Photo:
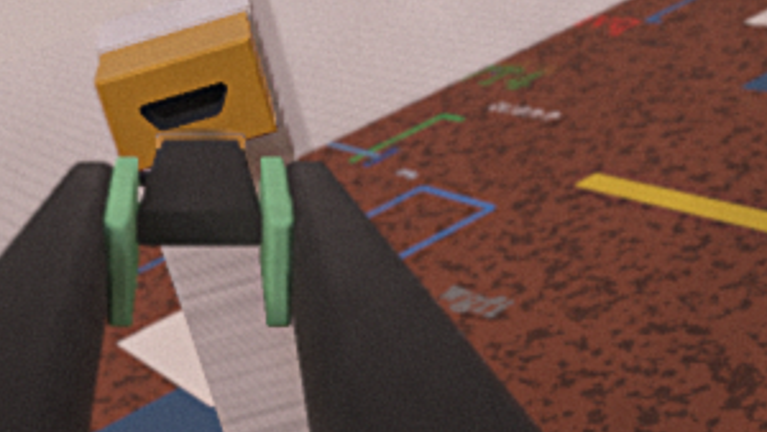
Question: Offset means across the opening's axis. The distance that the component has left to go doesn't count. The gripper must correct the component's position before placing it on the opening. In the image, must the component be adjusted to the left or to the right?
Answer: To the left
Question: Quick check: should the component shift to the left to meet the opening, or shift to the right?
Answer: It should shift to the left.
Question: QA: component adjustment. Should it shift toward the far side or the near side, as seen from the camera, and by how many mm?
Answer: Near side, 0.9 mm
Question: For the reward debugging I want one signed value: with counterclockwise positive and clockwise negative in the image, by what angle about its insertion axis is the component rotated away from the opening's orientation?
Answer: -17°
